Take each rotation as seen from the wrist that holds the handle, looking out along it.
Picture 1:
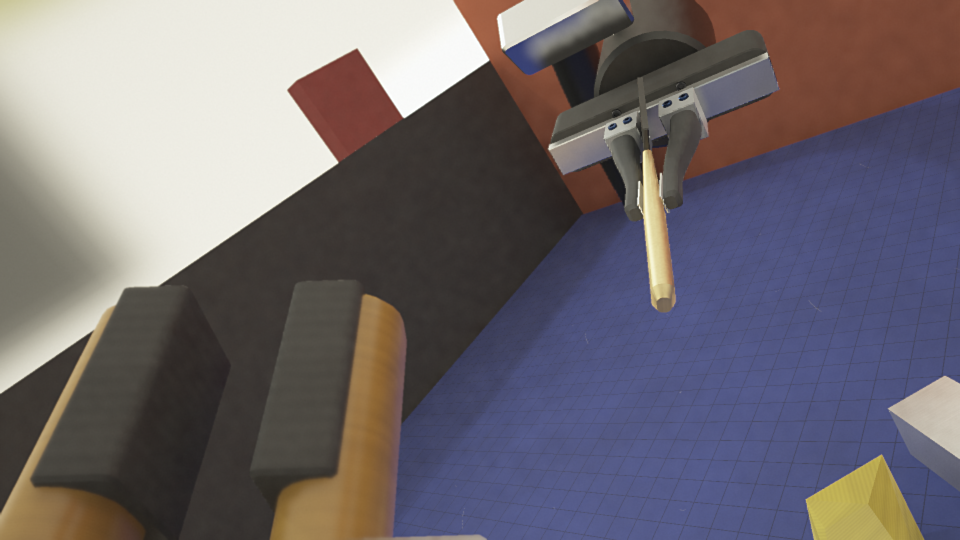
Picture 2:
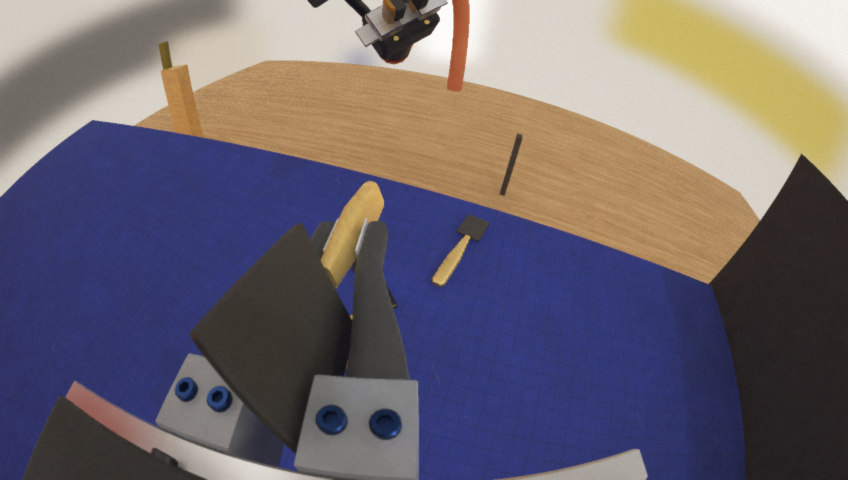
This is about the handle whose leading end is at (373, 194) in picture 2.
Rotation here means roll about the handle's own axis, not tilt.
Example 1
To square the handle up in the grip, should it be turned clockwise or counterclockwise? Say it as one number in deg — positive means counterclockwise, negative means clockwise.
-19

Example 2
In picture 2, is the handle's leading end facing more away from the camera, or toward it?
away

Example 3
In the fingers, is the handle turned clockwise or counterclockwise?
counterclockwise

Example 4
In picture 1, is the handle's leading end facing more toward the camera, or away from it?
toward
